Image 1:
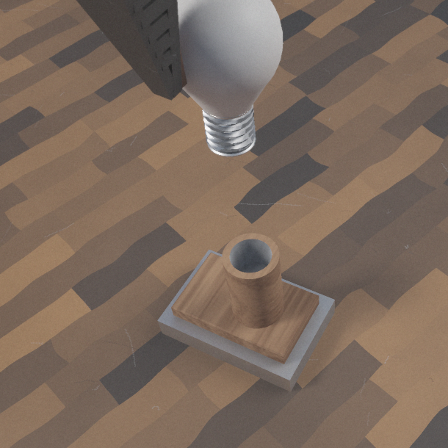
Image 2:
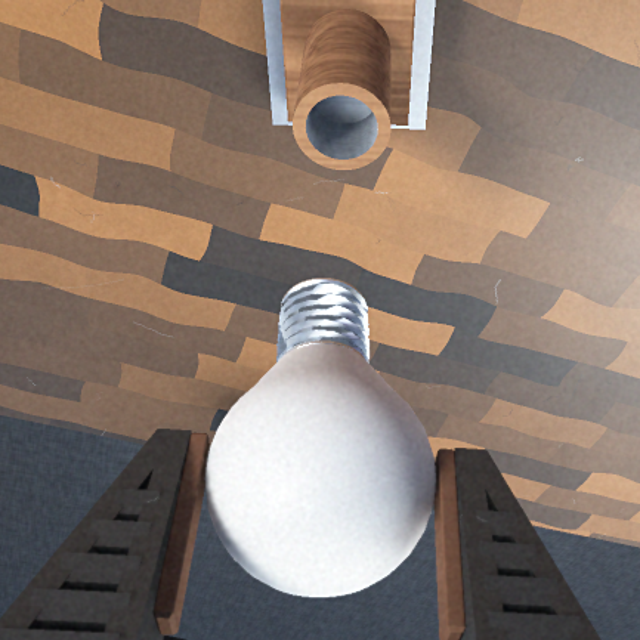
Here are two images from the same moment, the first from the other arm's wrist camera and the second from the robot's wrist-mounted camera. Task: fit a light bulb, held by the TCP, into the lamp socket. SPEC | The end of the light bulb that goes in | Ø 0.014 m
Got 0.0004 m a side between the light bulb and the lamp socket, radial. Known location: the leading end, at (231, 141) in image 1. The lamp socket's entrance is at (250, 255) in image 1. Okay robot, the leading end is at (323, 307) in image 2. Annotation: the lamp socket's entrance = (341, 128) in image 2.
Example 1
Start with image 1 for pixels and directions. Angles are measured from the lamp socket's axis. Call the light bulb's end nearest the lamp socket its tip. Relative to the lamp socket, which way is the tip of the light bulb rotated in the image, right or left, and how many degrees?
Left, 2 degrees
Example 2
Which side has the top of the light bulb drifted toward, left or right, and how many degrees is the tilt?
Right, 2°
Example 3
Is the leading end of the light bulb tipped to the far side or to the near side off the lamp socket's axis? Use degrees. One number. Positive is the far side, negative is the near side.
-2
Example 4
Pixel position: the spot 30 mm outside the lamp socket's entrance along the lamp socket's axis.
(242, 196)
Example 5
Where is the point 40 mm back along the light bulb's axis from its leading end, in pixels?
(218, 7)
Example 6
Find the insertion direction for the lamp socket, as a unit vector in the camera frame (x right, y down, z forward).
[0.05, 0.57, 0.82]
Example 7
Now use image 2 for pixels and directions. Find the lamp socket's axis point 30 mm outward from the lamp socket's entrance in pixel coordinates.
(334, 220)
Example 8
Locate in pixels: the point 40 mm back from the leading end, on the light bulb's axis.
(321, 536)
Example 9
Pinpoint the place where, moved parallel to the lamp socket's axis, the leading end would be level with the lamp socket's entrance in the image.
(339, 125)
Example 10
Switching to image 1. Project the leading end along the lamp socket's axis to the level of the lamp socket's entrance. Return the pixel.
(248, 255)
